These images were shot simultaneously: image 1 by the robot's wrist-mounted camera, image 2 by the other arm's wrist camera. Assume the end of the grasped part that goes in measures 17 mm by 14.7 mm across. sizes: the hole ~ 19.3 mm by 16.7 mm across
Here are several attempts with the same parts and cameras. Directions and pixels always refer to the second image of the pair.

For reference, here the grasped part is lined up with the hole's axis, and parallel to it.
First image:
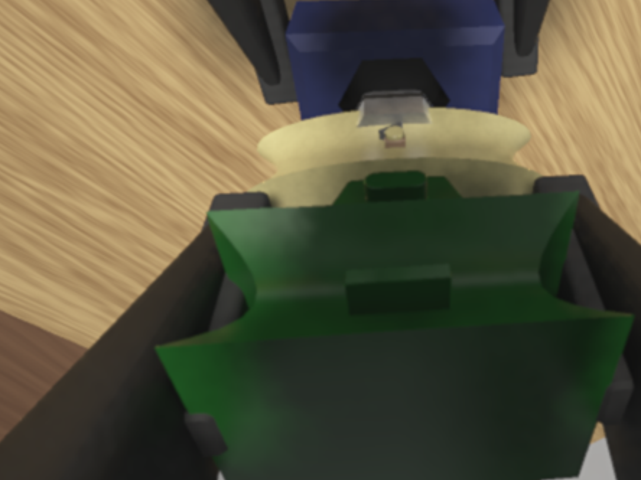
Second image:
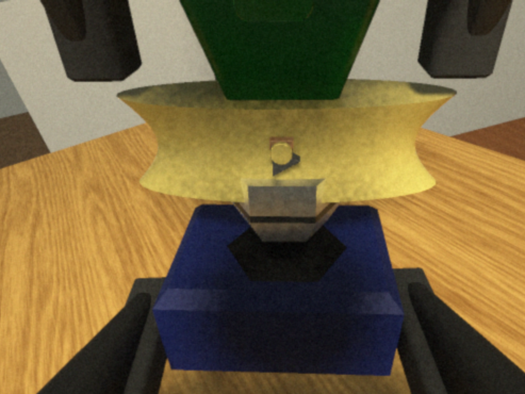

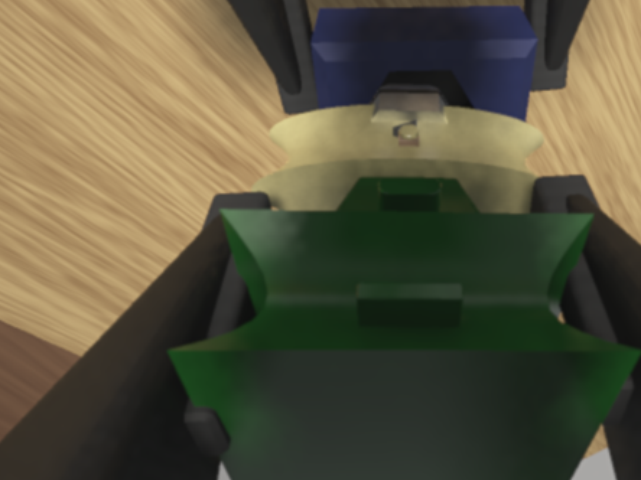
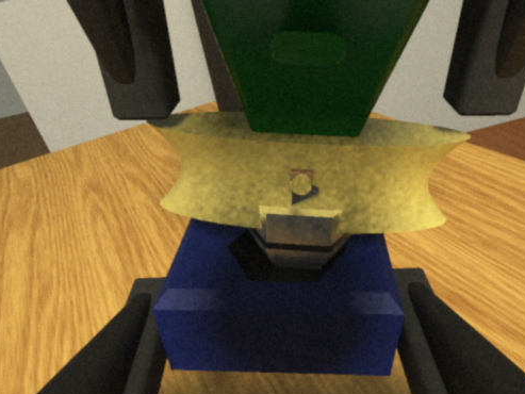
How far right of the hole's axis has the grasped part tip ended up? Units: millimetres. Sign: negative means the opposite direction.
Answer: 1.9
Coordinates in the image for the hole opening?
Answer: (286, 246)
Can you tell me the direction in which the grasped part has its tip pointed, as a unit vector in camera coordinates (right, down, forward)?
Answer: [-0.03, 0.82, 0.57]

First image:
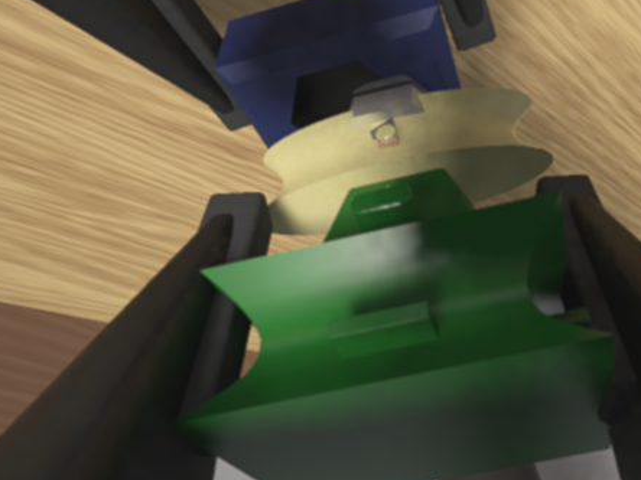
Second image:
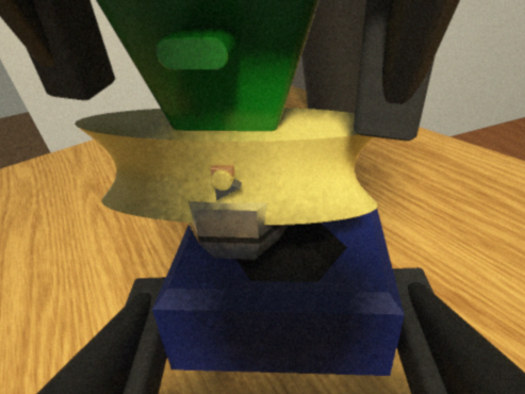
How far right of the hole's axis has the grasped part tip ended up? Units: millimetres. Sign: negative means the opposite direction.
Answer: -7.3
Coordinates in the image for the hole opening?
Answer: (286, 246)
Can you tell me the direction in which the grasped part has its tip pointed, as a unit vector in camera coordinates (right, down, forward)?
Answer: [0.02, 0.79, 0.62]

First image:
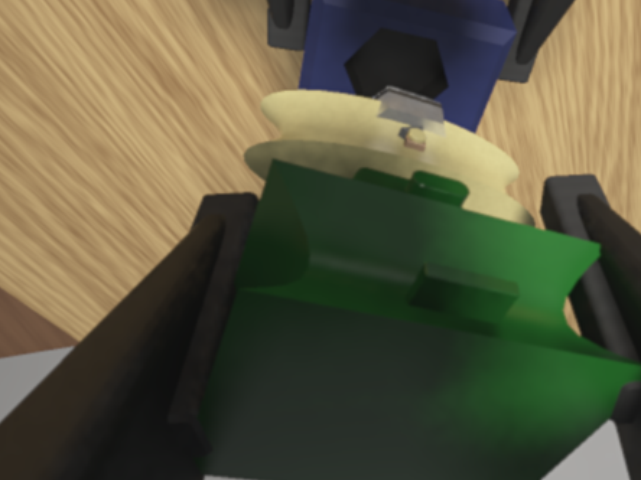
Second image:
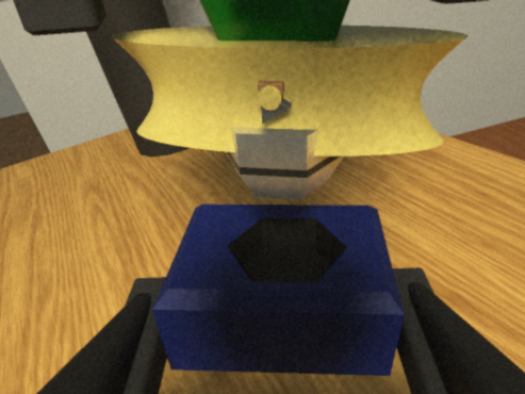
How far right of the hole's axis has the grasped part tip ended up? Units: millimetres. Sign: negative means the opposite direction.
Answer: -0.2
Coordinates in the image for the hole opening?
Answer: (286, 246)
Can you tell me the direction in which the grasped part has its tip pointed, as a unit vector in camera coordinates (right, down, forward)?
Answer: [0.03, 0.78, 0.63]
